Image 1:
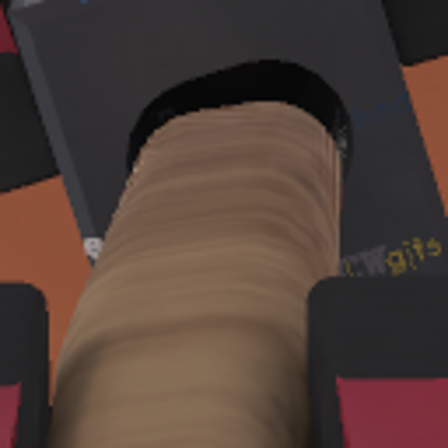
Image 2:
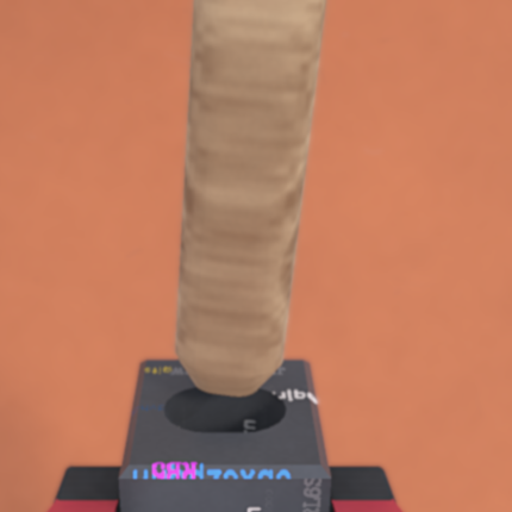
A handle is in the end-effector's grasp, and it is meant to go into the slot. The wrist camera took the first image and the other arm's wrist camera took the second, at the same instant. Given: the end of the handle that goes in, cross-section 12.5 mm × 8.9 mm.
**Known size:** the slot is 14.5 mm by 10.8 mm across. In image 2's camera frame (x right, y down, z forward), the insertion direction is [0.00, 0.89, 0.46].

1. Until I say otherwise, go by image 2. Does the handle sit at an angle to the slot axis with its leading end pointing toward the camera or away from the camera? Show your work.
If it were straight, the handle would be seen about 61° from end-on
It's seen about 59° from end-on
Its back end leans 61 - 59 = 2° toward the camera, so its leading end points away from the camera
Answer: away
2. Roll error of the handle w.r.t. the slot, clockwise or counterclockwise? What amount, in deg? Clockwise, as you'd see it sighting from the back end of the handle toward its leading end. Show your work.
Across its leading end, its midline runs from (194, 378) to (258, 387)
Matched to the slot, that would run from (193, 380) to (258, 385)
So it's rolled about 8° clockwise
Answer: clockwise, 8 degrees
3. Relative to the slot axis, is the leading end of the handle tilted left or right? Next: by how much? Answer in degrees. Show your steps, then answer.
Leading end at (226, 382)
30 mm back along its center line: (248, 126)
If it were straight, that would be at (226, 123)
The difference has a component of 22.1 px right
At about 9.93 px/mm, that's 22.1 / 9.93 = 2.2 mm
Its back end leans asin(2.2 / 30) = 4° that way, so its leading end points left
Answer: left, 4 degrees
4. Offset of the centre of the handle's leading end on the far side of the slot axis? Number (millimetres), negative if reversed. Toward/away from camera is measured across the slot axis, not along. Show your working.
Image 2: leading end at (226, 382), slot at (225, 408)
Image 1: leading end at (240, 165), slot at (240, 152)
Let g be the gap along the axis, d the offset away from image 2's camera, and s the offset to the right in image 2
s ≈ 0.1 mm
In image 2 it looks 3.0 mm out along the axis: 0.86 g + 0.51 d = 3.0
In image 1 it looks 0.8 mm out along the axis: 0.21 g + 0.97 d + 0.13 s = 0.8
Solving: g = 3.5 mm, d = 0.1 mm
Answer: 0.1
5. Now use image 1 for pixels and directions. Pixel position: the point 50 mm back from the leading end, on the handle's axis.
(188, 403)
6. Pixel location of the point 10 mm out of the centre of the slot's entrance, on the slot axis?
(246, 187)
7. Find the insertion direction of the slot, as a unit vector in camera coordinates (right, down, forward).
[-0.02, -0.13, 0.99]
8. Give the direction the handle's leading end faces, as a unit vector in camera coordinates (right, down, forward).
[0.06, -0.13, 0.99]
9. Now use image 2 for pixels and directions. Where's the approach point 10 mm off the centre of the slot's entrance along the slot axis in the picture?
(225, 332)
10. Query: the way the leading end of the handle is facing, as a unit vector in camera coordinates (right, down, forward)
[-0.07, 0.87, 0.48]
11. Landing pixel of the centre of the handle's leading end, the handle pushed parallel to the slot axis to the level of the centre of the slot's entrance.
(226, 408)
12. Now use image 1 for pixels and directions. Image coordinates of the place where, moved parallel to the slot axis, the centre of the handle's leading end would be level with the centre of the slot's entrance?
(238, 154)
